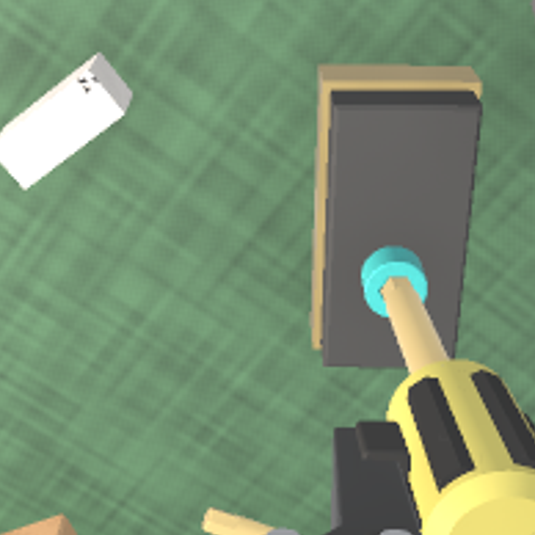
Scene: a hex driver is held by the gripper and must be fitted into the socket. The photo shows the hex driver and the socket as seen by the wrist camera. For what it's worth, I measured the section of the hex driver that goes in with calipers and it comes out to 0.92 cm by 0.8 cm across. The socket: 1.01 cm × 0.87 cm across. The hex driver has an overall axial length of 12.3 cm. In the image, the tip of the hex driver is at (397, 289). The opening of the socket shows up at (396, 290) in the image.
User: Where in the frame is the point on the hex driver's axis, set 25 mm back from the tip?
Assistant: (411, 324)
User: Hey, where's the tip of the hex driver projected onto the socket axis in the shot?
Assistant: (397, 294)
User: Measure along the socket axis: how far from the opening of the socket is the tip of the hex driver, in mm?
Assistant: 2.2 mm
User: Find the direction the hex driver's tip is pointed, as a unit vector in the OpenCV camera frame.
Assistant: [-0.01, -0.38, 0.93]
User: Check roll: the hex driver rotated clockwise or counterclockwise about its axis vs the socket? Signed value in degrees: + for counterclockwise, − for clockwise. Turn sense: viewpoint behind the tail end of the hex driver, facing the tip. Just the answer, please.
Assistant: 0
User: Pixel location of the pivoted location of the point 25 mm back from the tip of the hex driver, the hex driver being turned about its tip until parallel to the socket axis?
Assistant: (409, 333)
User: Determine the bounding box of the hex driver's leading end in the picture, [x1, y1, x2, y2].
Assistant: [383, 277, 411, 301]
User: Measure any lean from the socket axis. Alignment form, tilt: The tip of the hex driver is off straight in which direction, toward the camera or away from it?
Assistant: The tip is off straight by 5° away from the camera.
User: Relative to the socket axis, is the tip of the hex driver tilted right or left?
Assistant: Left
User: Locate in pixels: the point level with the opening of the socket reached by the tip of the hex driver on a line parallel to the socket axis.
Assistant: (396, 286)
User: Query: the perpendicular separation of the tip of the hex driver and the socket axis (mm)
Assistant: 1.3
